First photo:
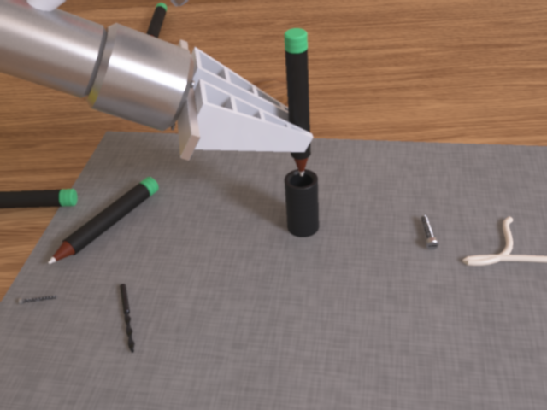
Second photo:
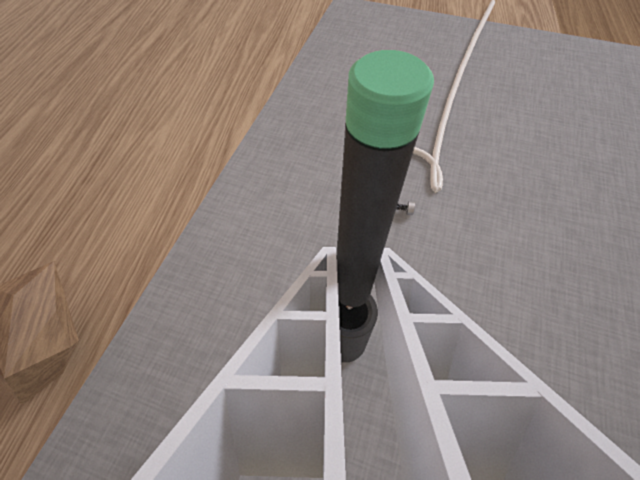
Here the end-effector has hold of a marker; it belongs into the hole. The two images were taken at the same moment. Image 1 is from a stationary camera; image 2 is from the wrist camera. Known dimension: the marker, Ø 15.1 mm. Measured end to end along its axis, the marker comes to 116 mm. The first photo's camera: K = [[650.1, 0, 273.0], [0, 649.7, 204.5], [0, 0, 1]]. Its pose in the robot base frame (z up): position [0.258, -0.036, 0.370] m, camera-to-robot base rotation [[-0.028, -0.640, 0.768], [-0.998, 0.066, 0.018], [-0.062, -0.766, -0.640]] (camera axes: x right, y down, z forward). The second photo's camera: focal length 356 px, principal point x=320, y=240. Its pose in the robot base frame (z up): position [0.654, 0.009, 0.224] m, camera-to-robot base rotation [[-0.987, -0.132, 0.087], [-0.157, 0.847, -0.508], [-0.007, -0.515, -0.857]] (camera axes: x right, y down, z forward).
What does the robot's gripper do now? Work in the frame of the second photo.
It's lined up and straight, so push it straight in.
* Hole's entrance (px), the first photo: x=301, y=178
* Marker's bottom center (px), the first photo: x=301, y=175
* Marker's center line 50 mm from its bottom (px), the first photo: x=299, y=119
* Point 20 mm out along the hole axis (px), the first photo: x=300, y=157
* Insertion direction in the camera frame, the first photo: [0.06, 0.77, 0.64]
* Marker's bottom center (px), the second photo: x=349, y=306
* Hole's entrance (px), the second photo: x=350, y=310
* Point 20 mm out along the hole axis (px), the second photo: x=353, y=293
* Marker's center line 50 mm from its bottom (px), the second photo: x=358, y=254
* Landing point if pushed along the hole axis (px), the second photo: x=348, y=308
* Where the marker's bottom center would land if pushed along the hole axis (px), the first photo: x=301, y=178

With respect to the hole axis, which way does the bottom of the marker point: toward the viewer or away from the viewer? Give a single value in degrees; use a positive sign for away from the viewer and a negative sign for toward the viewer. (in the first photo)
0.0
